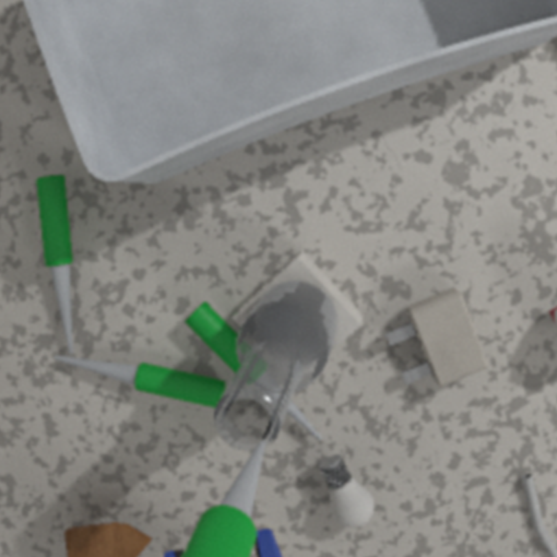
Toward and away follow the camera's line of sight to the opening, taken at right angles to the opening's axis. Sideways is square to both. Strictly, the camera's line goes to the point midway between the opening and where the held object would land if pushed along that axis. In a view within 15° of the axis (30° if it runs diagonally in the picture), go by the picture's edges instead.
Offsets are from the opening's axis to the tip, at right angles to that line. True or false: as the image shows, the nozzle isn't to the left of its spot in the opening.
True
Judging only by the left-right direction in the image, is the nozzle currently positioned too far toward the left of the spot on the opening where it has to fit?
No
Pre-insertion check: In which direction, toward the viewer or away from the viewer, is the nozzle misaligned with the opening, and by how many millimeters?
Away from the viewer, 2.9 mm
